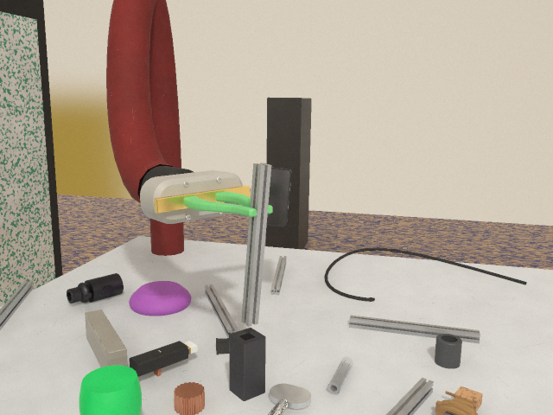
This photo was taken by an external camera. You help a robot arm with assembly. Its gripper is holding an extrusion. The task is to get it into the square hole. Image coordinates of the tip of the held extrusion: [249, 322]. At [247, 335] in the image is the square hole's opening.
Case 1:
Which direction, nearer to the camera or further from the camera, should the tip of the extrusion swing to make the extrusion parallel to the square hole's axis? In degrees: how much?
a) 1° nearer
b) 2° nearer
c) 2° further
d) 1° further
b
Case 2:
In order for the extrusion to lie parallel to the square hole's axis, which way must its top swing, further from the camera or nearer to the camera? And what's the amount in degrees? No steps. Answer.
2° further
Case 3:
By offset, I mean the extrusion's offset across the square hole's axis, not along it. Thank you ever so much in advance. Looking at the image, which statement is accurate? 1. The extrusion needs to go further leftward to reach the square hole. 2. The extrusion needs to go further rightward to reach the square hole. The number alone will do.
1
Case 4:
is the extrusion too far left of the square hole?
no
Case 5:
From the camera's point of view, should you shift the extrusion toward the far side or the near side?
The near side
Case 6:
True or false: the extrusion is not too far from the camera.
False
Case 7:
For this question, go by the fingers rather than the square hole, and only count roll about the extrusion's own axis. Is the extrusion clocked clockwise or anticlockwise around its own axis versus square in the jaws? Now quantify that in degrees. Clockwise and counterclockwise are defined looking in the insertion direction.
Unclear from this view: probably between 29° clockwise and 9° anticlockwise. A closer look or another angle would help.
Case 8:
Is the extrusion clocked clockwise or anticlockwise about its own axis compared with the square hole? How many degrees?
Unclear from this view: probably between 12° clockwise and 27° anticlockwise. I'd look again from closer, or from another side.
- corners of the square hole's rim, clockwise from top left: [238, 335], [248, 331], [256, 336], [245, 339]
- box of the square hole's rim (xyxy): [238, 331, 256, 339]
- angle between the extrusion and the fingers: 96°
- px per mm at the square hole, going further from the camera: 0.6
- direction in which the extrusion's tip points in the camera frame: [-0.09, 0.97, 0.22]
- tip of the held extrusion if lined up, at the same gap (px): [247, 324]
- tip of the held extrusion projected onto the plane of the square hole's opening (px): [249, 334]
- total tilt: 4°
